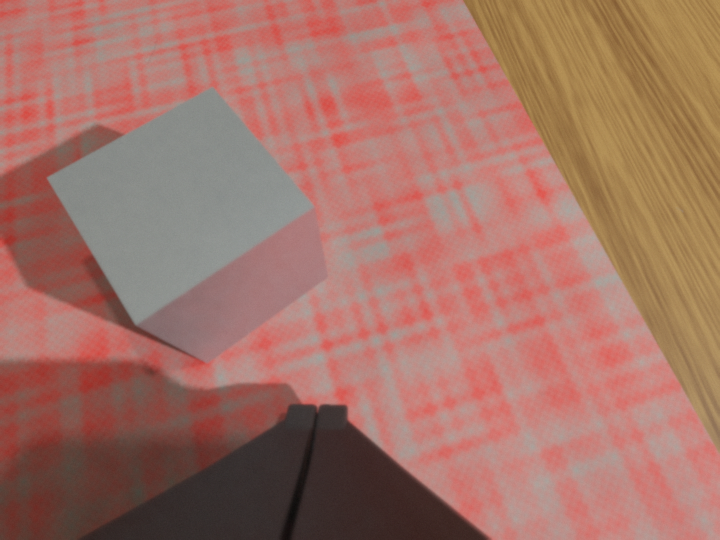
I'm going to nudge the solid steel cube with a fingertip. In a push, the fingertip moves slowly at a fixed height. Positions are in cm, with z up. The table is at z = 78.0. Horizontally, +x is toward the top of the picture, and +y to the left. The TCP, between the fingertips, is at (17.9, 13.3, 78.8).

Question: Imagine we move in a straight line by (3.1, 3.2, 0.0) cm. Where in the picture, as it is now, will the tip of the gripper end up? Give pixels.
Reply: (201, 305)

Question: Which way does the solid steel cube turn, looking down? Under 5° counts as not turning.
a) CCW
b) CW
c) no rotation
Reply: b
